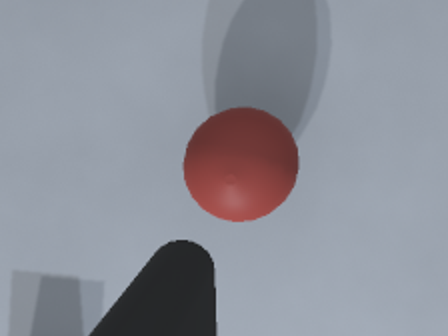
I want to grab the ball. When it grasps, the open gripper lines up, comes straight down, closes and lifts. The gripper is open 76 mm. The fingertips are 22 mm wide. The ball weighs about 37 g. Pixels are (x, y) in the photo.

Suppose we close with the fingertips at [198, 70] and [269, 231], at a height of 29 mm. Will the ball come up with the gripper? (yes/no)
yes
